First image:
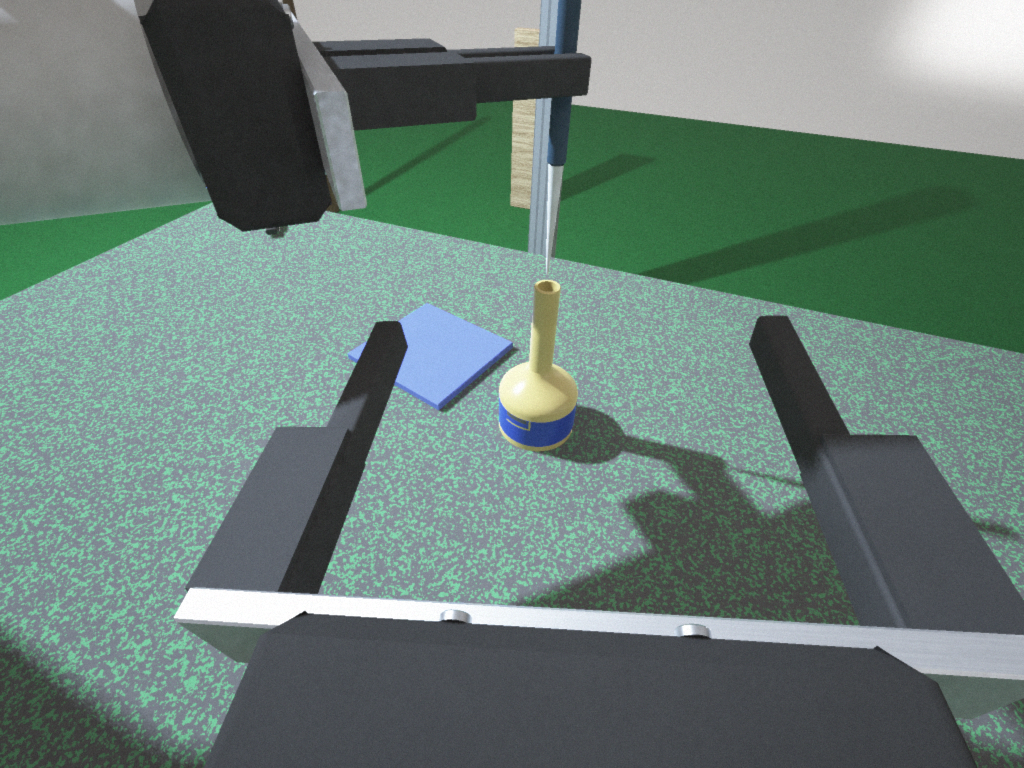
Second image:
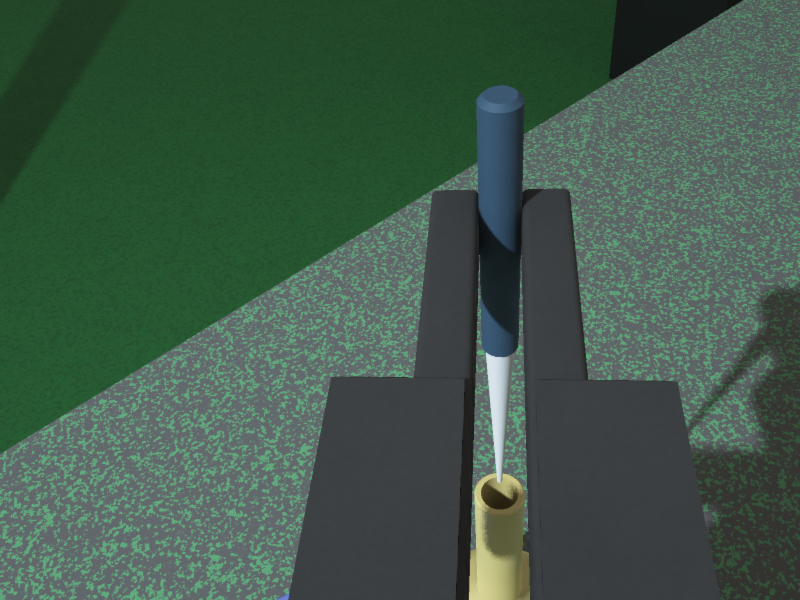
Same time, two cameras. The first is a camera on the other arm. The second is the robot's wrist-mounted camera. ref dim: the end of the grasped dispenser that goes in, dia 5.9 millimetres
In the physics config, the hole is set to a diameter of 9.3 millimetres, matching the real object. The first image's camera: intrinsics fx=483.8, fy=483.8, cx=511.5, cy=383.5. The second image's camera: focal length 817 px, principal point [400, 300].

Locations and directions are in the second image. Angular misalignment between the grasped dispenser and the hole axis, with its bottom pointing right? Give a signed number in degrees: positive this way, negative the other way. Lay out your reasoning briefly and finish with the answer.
Bottom at [499, 480]
50 mm back along its center line: [499, 341]
If it were straight, that would be at [500, 341]
The difference has a component of 0.4 px left
At about 5.01 px/mm, that's 0.4 / 5.01 = 0.1 mm
Its tail end leans asin(0.1 / 50) = 0° that way
Answer: 0
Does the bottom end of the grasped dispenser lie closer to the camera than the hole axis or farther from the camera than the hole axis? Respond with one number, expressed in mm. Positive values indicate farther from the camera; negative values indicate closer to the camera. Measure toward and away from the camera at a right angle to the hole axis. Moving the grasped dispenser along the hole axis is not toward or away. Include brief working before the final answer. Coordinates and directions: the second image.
The second image: bottom at [499, 480], hole at [499, 493]
The first image: bottom at [547, 273], hole at [547, 286]
Let g be the gap along the axis, d the offset away from the second image's camera, and s the offset to the right in the second image
s ≈ 0.0 mm
In the second image it looks 3.0 mm out along the axis: 0.54 g + 0.84 d = 3.0
In the first image it looks 5.6 mm out along the axis: 0.86 g + 0.24 d - 0.45 s = 5.6
Solving: g = 6.7 mm, d = -0.7 mm
Answer: -0.7
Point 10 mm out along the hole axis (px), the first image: [549, 267]
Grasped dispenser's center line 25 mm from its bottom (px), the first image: [551, 221]
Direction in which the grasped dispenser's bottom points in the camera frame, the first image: [-0.03, 0.74, 0.68]
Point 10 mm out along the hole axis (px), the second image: [499, 470]
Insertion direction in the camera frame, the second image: [0.08, 0.72, 0.69]
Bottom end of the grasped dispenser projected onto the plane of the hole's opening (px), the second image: [499, 495]
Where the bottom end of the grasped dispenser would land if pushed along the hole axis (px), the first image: [546, 286]
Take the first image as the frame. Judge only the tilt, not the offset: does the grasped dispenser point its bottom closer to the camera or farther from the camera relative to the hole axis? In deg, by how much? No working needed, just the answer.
0°
